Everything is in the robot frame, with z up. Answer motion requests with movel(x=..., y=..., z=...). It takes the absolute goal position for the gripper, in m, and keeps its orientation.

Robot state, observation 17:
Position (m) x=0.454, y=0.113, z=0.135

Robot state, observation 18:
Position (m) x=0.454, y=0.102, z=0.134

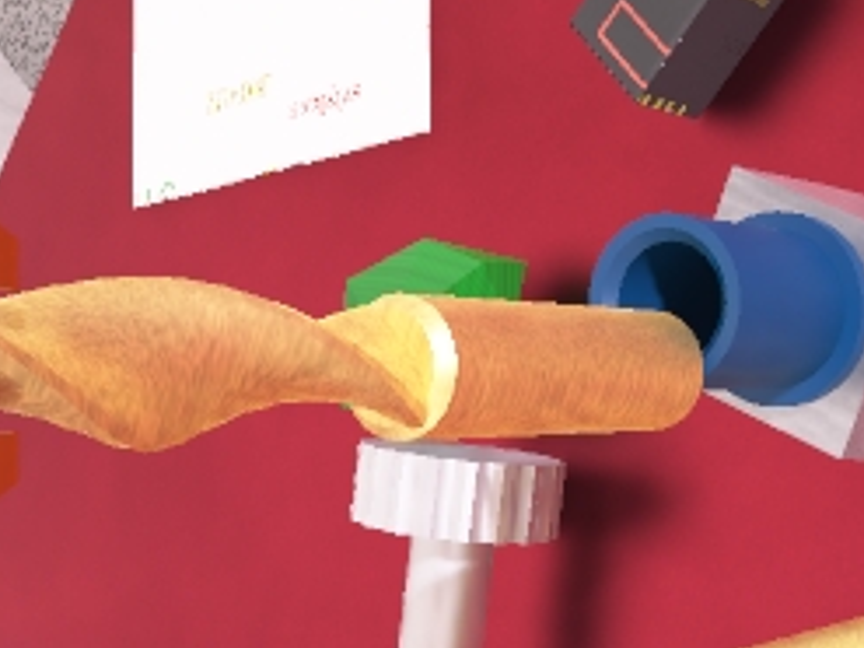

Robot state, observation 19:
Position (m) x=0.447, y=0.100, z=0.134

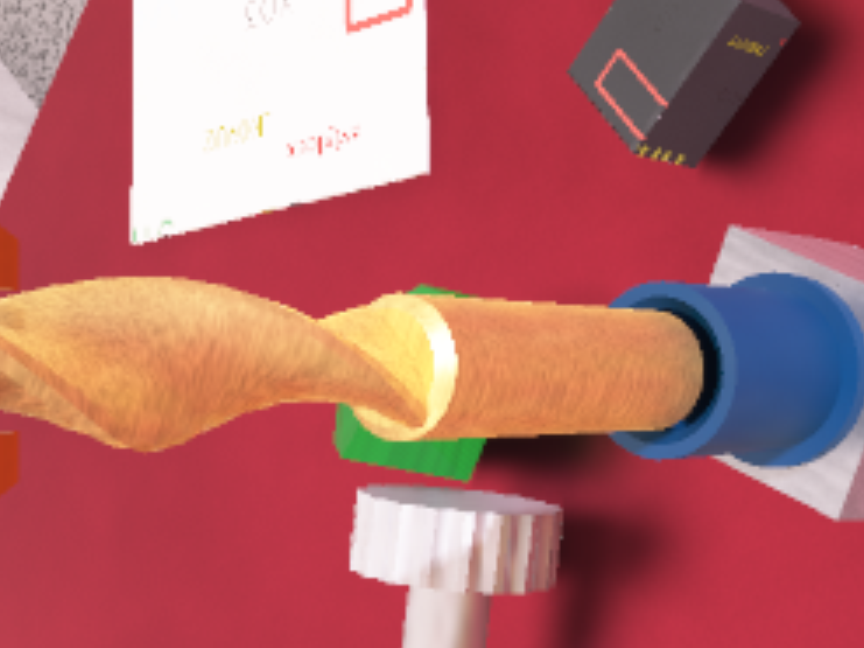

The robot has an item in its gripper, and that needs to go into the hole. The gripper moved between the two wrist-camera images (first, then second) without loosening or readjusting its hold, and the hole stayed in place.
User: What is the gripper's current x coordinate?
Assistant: 0.447
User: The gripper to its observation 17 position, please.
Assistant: movel(x=0.454, y=0.113, z=0.135)
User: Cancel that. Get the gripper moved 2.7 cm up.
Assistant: movel(x=0.447, y=0.100, z=0.161)
